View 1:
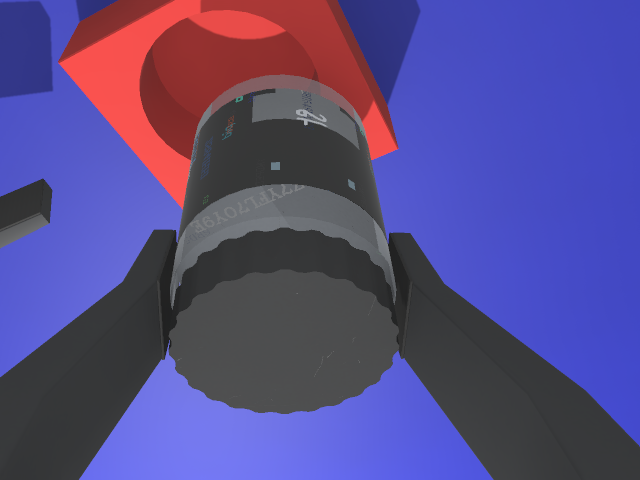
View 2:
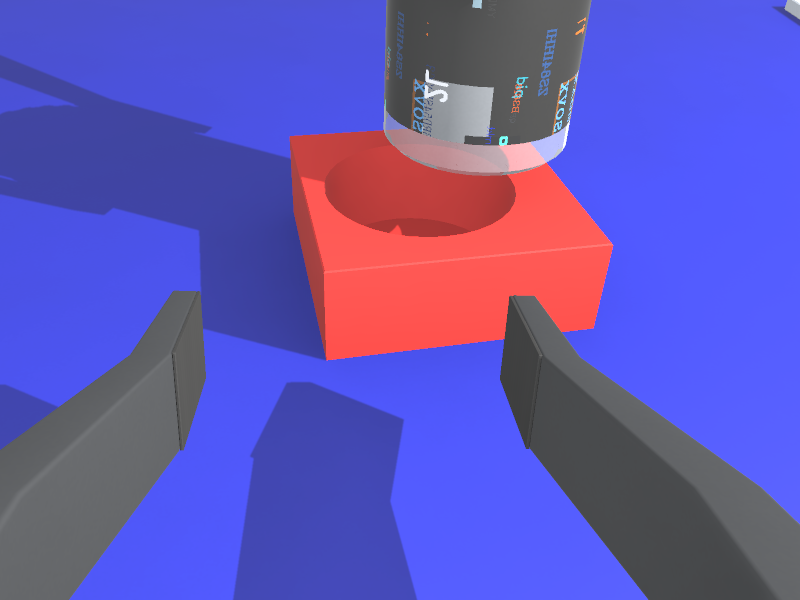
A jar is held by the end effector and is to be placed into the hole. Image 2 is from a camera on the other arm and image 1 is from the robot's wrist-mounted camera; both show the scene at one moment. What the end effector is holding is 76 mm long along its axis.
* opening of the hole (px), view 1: (231, 98)
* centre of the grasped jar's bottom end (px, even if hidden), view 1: (281, 149)
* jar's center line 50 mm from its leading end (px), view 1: (283, 264)
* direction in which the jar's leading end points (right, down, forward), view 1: [-0.05, -0.67, 0.74]
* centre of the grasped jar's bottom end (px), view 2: (473, 136)
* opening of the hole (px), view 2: (420, 185)
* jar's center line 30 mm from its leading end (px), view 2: (484, 31)
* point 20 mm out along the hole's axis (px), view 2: (423, 119)
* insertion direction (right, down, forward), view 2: [-0.03, 0.80, 0.60]
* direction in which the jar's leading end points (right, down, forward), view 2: [-0.03, 0.80, 0.60]
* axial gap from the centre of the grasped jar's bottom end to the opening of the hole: 10.4 mm
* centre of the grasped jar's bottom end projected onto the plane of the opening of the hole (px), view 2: (470, 169)
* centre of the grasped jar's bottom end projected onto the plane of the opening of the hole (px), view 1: (281, 130)
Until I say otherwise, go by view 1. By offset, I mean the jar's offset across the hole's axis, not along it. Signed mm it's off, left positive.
-15.7 mm
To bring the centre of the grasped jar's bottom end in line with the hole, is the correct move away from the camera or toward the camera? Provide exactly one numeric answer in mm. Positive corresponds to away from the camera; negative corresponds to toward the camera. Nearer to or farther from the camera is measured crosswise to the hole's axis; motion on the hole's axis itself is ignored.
-10.8
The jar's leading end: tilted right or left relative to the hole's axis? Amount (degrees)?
0.0°
